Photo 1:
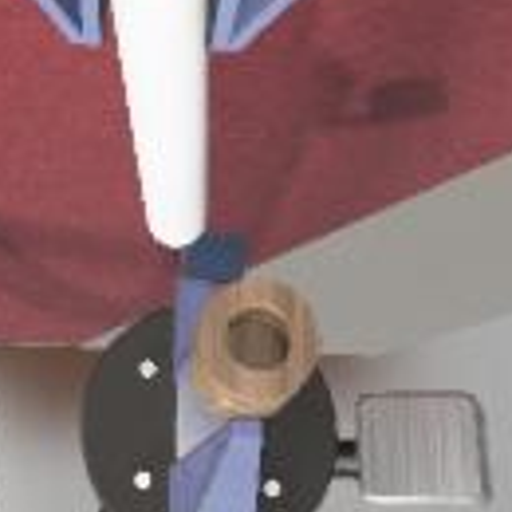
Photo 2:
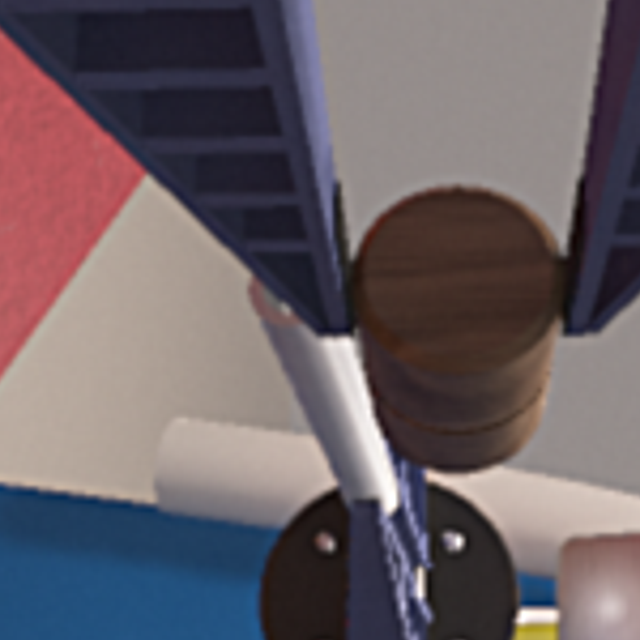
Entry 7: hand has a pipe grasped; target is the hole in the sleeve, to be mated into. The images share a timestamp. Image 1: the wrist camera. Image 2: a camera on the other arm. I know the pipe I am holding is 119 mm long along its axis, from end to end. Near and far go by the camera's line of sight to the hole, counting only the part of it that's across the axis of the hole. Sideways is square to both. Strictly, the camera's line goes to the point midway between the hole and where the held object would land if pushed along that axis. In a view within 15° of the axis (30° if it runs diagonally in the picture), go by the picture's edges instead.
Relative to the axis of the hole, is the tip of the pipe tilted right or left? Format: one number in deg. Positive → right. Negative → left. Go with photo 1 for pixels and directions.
+3
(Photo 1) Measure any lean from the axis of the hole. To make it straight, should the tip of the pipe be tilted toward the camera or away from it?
The tip should be tilted 3° toward the camera.
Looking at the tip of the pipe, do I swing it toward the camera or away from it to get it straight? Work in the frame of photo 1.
Toward
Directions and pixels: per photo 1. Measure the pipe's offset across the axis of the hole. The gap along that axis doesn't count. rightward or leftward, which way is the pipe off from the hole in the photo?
leftward
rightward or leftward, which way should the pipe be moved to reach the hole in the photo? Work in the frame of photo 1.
rightward
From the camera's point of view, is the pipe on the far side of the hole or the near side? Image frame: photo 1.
The far side
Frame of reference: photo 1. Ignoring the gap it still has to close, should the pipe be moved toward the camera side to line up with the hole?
Yes
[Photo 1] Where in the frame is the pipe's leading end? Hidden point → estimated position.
x=176, y=217
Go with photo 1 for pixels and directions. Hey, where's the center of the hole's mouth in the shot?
x=259, y=337
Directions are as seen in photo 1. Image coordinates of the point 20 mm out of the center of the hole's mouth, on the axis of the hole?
x=271, y=315
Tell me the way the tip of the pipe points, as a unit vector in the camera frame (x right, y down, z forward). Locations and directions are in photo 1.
[0.12, 0.35, 0.93]
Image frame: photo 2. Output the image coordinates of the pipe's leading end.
x=289, y=287
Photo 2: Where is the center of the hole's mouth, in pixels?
x=456, y=392
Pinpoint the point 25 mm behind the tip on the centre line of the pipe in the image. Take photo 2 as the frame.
x=314, y=350
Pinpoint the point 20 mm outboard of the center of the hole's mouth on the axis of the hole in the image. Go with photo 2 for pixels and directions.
x=456, y=444
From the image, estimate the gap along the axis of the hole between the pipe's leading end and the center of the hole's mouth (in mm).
1.1
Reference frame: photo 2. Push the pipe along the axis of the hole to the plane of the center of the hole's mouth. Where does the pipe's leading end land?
x=288, y=284
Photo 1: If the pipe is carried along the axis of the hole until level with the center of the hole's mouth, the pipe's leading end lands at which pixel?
x=176, y=219
